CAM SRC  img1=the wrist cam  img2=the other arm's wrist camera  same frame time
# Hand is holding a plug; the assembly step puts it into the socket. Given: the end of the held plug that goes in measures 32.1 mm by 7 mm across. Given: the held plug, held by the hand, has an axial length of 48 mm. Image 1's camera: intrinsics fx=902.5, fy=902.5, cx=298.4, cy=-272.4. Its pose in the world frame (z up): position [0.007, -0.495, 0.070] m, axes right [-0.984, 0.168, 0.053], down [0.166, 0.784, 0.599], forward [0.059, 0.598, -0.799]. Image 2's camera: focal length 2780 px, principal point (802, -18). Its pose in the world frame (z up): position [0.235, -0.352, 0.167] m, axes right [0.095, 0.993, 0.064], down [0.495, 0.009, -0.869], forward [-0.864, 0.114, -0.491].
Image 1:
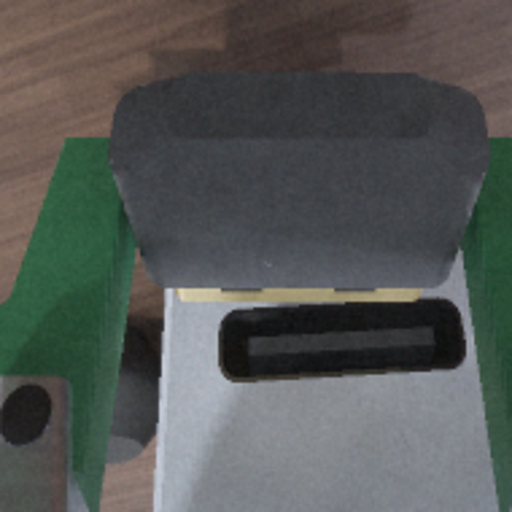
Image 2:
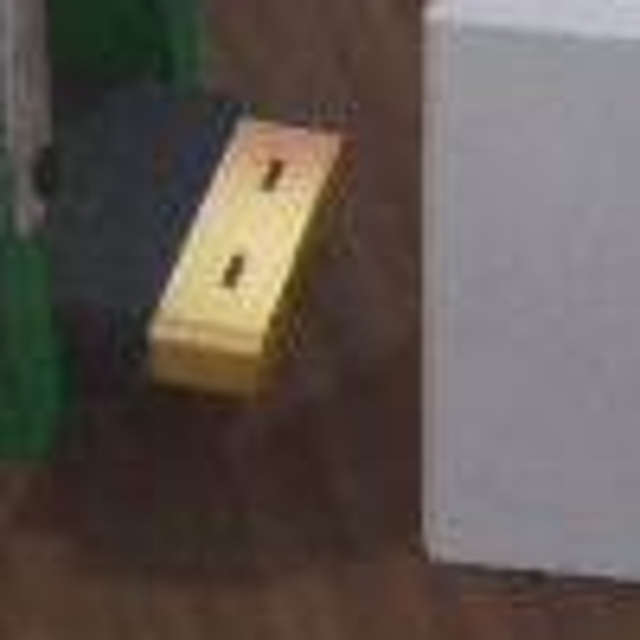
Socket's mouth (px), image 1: (341, 338)
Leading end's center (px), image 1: (298, 271)
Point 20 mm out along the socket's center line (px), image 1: (346, 275)
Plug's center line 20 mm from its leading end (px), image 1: (298, 214)
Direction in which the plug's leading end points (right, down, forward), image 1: [0.00, 0.74, 0.67]
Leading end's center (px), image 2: (302, 261)
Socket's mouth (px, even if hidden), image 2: (472, 212)
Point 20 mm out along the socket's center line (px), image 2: (256, 192)
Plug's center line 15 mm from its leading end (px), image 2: (139, 232)
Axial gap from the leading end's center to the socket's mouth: 14.4 mm
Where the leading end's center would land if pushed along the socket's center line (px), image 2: (460, 276)
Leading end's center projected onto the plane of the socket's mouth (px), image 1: (298, 316)

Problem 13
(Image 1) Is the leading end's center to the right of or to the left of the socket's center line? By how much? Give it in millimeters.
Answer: 6.2 mm left

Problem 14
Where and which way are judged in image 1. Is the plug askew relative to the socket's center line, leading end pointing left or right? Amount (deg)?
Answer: 0°

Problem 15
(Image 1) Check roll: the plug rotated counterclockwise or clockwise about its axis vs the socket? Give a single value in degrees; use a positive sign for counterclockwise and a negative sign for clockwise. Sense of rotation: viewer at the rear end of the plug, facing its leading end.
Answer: -3

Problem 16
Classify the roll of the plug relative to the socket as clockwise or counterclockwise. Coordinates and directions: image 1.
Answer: Clockwise

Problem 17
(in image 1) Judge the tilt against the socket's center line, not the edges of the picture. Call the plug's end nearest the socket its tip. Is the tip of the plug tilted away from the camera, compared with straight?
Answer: Yes

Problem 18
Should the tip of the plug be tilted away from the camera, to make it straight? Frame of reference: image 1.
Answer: No

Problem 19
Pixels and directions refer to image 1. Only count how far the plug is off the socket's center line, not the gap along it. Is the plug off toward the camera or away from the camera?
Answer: away from the camera

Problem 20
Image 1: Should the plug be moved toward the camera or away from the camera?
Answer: toward the camera
